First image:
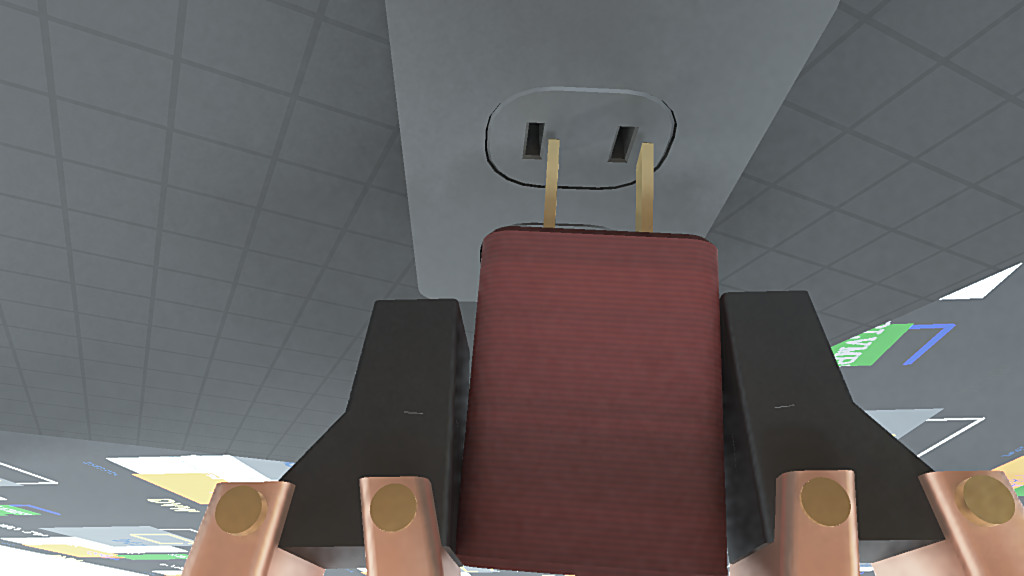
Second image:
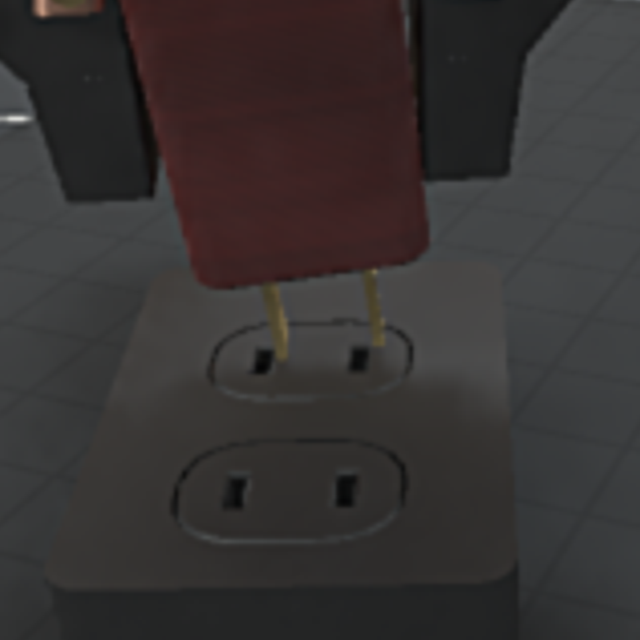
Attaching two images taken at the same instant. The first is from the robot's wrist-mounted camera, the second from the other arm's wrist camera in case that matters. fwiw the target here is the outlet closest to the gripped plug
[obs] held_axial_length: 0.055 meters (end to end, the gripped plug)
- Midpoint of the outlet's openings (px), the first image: (578, 143)
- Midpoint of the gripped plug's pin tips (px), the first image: (599, 151)
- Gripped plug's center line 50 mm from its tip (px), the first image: (586, 526)
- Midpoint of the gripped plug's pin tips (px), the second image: (330, 340)
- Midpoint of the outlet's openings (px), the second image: (311, 358)
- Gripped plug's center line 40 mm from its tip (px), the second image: (276, 55)
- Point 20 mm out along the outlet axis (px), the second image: (298, 216)
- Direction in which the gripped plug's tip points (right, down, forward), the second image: [0.09, 0.67, 0.74]
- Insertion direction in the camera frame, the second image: [0.02, 0.79, 0.62]
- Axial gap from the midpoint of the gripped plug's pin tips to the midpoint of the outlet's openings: 2.1 mm
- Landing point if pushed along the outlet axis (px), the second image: (331, 354)
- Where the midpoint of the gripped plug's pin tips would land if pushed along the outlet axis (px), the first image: (598, 139)

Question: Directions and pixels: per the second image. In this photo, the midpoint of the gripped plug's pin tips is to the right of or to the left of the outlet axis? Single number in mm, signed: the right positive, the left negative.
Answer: 2.7

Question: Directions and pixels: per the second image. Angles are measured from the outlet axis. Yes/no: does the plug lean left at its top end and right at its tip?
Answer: yes

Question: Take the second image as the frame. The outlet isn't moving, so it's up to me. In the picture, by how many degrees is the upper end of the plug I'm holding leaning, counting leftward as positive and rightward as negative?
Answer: 5°

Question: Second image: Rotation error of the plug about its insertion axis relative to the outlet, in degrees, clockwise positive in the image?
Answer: -6

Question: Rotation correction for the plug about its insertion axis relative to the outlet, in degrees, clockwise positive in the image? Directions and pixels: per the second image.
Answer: +6

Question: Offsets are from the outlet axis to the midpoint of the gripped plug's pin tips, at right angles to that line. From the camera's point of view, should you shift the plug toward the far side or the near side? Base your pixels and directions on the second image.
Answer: The near side

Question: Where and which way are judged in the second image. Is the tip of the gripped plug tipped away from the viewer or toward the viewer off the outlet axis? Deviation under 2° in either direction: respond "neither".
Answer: Away

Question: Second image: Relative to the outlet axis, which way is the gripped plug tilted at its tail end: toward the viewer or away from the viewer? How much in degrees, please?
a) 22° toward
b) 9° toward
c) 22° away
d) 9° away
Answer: b
